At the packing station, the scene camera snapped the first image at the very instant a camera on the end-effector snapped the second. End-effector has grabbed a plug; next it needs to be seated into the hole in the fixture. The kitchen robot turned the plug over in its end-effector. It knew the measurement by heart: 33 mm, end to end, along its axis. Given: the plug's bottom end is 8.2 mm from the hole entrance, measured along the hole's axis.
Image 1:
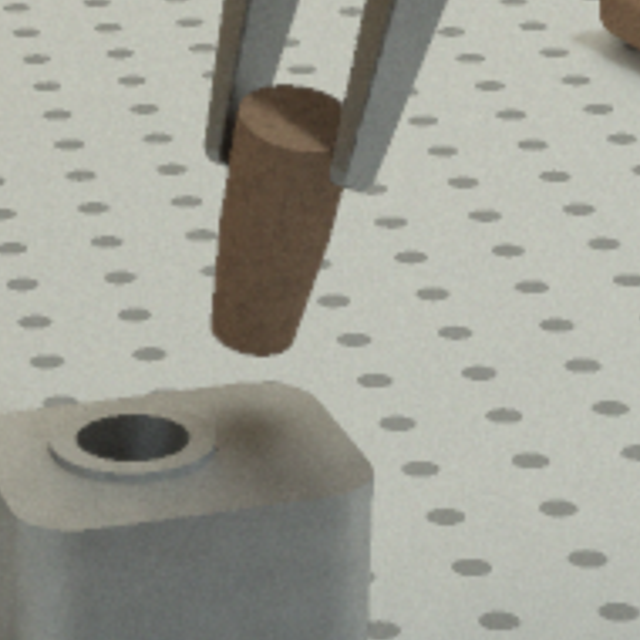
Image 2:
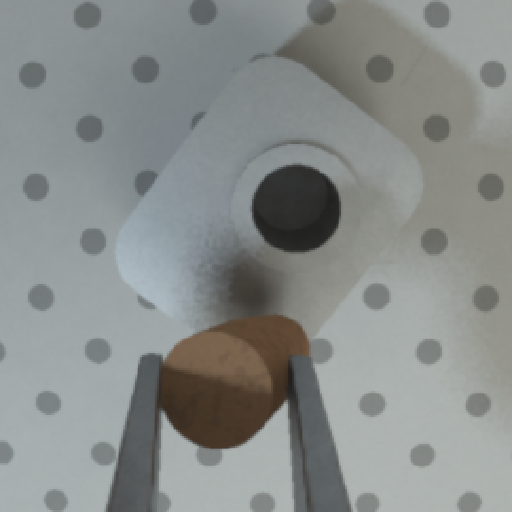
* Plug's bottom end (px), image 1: [252, 331]
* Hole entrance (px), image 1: [132, 437]
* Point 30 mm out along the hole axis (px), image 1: [132, 219]
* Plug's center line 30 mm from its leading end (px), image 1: [294, 137]
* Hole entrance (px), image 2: [296, 209]
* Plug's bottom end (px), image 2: [275, 348]
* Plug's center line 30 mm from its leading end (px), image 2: [220, 386]
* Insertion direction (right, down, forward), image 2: [0.05, -0.30, 0.95]
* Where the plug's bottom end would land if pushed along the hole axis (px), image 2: [275, 336]
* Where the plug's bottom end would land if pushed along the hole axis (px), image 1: [251, 388]
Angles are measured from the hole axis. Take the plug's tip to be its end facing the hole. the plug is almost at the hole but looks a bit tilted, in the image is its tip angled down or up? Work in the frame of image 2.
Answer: its tip is angled down.
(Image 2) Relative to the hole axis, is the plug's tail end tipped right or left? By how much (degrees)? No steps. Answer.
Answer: Left, 15°
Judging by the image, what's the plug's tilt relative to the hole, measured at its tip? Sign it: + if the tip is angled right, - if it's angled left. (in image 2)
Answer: 15°
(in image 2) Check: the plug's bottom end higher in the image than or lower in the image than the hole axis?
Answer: Lower
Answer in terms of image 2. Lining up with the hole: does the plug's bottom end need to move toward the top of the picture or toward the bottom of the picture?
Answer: Up
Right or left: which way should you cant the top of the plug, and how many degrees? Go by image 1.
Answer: Left, 9 degrees
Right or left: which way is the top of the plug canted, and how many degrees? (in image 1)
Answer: Right, 9 degrees
